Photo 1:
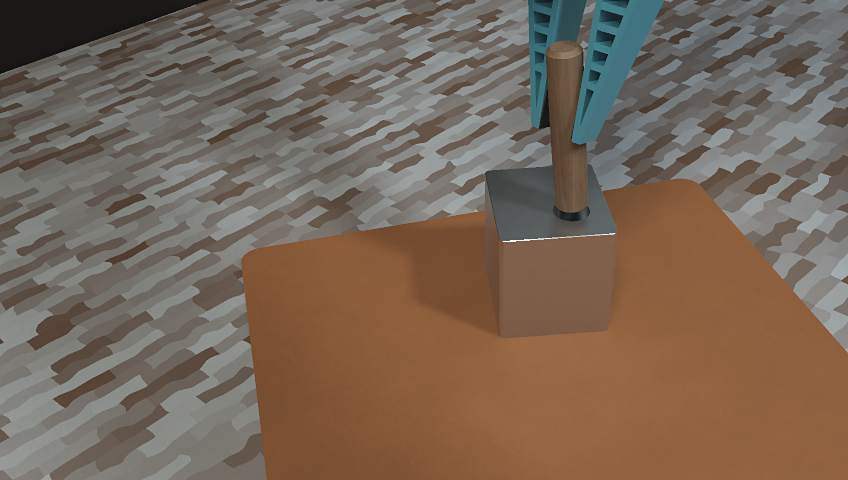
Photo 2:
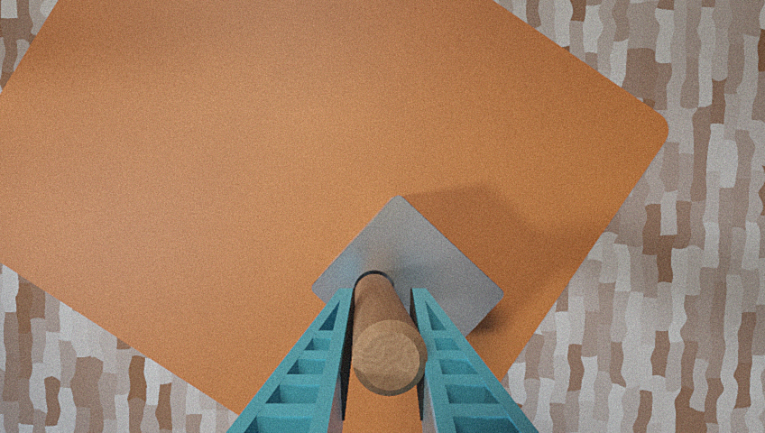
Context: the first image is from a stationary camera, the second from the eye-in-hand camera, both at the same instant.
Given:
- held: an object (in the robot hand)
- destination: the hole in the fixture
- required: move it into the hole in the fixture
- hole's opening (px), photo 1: (571, 210)
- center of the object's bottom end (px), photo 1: (571, 205)
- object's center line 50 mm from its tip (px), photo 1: (567, 113)
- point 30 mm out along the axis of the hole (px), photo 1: (574, 156)
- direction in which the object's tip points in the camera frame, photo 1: [0.13, 0.80, 0.58]
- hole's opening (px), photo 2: (374, 290)
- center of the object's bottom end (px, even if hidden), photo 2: (374, 292)
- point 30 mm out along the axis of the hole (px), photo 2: (372, 310)
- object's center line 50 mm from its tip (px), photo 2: (381, 322)
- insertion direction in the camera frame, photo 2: [0.00, -0.04, 1.00]
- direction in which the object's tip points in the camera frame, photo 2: [-0.06, 0.02, 1.00]
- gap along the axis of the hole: 0.29 cm
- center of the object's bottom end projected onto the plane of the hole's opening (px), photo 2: (374, 291)
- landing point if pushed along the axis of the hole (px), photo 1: (571, 210)

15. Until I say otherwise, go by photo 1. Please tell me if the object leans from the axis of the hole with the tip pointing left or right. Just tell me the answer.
right

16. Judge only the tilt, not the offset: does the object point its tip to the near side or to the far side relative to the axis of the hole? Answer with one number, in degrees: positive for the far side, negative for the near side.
1

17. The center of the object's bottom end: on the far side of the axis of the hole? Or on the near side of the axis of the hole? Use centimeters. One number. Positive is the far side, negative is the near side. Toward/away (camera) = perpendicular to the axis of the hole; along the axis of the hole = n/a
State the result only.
0.00
